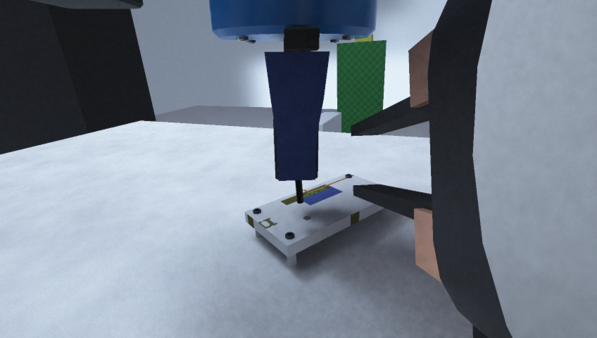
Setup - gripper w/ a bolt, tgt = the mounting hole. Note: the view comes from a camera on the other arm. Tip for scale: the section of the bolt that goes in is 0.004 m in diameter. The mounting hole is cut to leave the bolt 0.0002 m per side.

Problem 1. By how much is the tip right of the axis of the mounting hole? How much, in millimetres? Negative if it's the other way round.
-3.4

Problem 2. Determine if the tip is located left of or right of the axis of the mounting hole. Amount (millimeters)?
left, 3.4 mm

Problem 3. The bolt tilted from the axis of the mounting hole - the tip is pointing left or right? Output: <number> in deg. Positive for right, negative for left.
2

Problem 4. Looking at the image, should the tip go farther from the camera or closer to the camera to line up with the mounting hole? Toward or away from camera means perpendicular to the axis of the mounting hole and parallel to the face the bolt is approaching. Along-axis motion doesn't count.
closer

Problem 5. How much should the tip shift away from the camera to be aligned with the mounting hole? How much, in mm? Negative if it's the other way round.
-4.9
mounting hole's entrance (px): [307, 217]
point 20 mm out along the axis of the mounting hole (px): [305, 185]
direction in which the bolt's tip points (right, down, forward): [0.08, 0.95, 0.31]
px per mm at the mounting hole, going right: 1.8
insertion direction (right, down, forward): [0.05, 0.93, 0.36]
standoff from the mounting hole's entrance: 7.5 mm
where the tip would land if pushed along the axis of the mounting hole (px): [300, 213]
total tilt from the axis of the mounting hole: 3°
